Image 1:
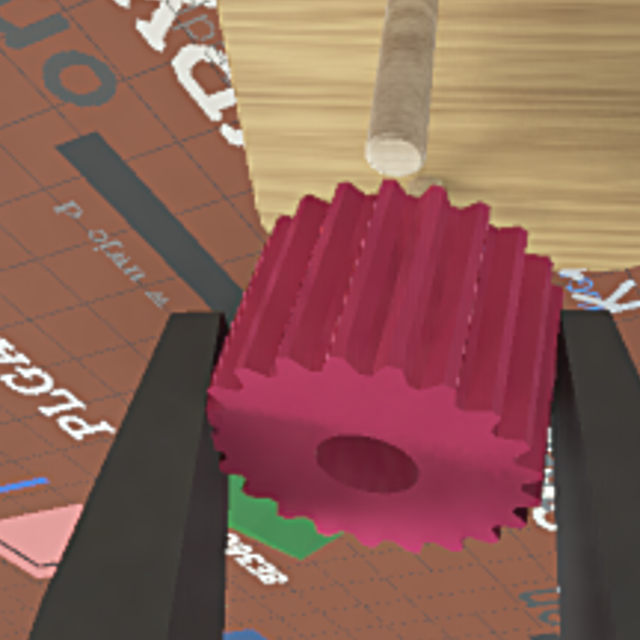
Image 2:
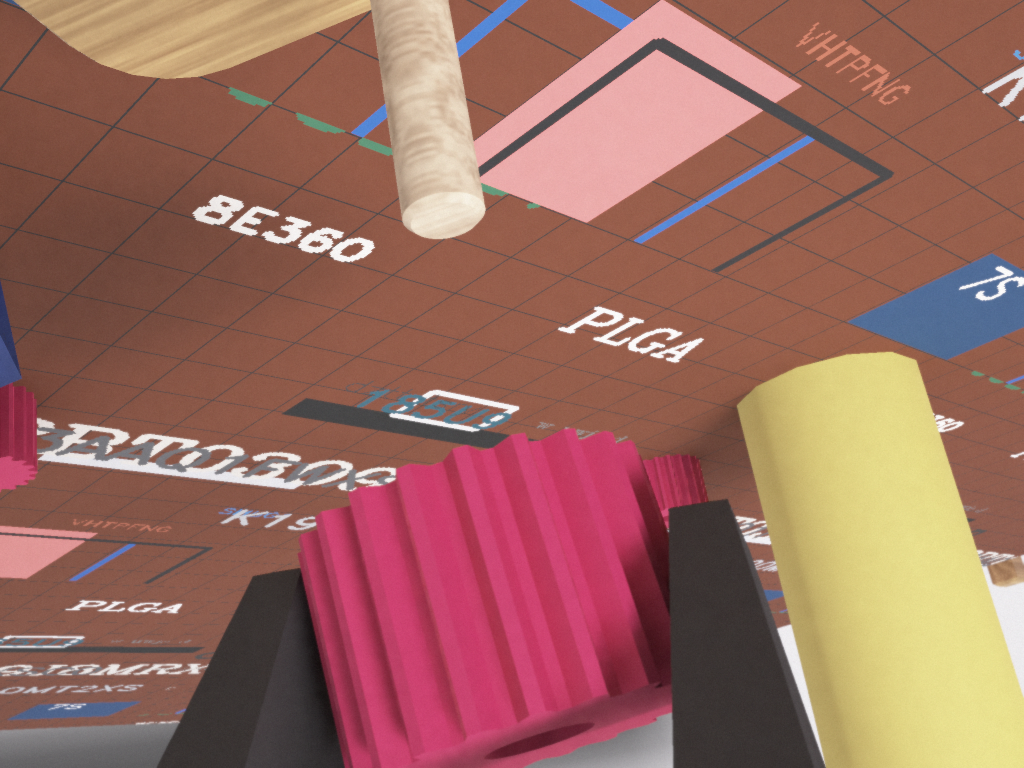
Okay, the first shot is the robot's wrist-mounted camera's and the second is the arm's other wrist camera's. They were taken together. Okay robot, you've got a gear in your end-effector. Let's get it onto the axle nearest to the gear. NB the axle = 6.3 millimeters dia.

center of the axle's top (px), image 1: (395, 158)
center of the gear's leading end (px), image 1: (410, 289)
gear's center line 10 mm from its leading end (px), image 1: (386, 386)
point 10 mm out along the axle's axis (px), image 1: (387, 229)
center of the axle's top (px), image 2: (445, 221)
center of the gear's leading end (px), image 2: (472, 509)
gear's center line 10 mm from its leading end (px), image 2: (510, 641)
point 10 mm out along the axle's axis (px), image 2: (464, 340)
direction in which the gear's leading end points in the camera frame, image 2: [-0.28, -0.87, 0.40]
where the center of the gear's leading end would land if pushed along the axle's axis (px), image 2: (433, 258)
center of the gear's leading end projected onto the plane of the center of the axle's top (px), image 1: (424, 125)
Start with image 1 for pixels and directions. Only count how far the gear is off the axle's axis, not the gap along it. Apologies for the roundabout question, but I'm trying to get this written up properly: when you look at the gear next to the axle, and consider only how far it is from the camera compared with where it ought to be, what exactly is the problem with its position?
It's too close to the camera
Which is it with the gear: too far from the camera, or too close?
Too close to the camera, 4.9 mm.
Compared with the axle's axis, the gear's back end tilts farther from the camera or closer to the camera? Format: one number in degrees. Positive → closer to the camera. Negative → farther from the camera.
0
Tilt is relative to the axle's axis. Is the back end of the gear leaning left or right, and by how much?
Left, 7°
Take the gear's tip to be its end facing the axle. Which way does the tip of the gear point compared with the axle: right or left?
Right
